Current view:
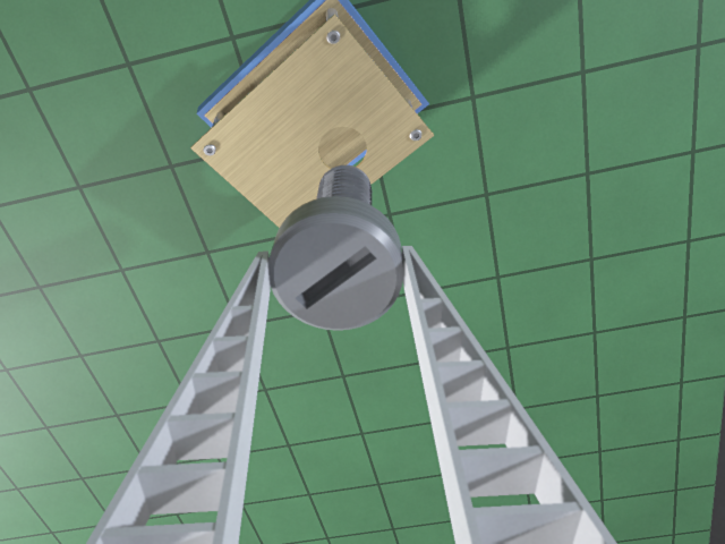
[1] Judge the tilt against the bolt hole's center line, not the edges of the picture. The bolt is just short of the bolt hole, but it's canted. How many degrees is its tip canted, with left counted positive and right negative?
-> -4°

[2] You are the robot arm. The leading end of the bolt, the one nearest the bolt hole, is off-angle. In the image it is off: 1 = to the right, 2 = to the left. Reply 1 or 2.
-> 1

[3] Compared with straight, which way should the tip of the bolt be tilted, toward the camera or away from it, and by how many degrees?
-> Toward the camera, 6°
